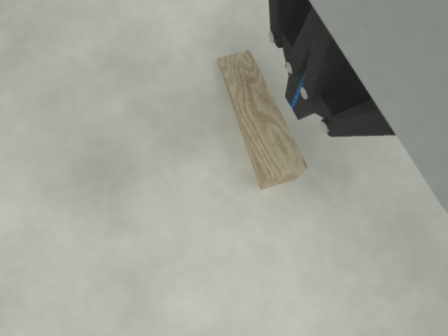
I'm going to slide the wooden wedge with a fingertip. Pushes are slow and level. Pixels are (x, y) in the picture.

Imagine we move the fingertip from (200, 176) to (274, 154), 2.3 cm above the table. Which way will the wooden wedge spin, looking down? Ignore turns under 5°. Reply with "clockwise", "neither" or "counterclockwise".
counterclockwise
